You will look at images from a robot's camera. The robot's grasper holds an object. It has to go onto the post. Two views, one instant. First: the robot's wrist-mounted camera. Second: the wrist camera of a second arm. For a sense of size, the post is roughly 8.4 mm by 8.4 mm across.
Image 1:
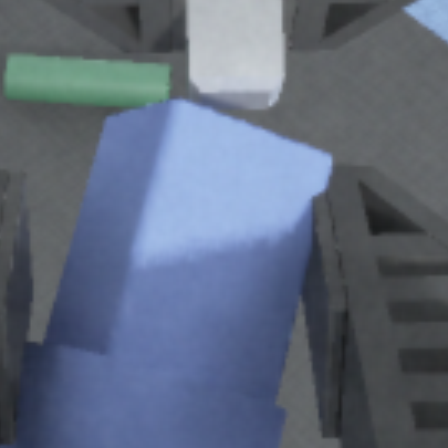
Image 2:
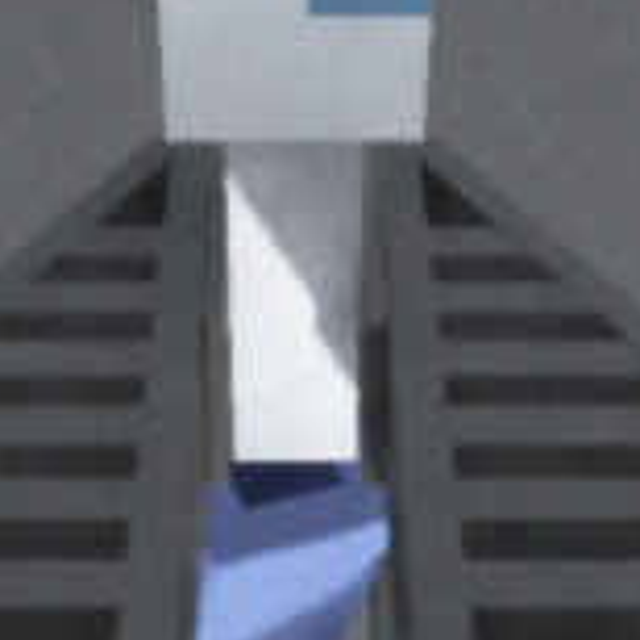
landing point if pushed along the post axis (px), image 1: [216, 101]
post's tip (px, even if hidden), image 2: [295, 422]

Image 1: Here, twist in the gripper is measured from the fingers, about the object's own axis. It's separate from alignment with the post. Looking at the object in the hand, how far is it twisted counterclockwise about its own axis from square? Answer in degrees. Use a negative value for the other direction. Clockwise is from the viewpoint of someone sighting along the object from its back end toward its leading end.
-26
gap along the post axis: 3.1 mm
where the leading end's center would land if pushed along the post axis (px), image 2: [271, 420]
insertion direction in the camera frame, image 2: [0.00, -0.82, -0.57]

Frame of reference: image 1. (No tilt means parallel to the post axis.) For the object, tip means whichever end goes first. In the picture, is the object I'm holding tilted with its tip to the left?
No

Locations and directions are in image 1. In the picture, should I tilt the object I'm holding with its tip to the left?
Yes
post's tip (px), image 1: [235, 100]

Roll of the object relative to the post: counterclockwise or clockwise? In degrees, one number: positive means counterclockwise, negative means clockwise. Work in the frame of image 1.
-26

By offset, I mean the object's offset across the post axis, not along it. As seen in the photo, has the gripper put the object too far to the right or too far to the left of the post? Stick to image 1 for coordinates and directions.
It has put it too far to the left.

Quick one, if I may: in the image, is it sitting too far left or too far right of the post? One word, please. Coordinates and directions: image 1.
left

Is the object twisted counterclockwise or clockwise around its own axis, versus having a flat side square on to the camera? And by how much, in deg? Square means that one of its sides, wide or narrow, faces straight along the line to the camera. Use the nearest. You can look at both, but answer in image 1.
24 degrees clockwise
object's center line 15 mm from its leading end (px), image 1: [174, 298]
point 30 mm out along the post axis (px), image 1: [244, 445]
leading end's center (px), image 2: [272, 447]
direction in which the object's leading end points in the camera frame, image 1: [0.25, -0.93, 0.28]
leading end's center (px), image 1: [217, 135]
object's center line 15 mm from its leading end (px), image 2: [222, 565]

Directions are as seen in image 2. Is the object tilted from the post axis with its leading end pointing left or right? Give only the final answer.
right

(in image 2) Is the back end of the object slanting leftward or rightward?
It slants leftward.
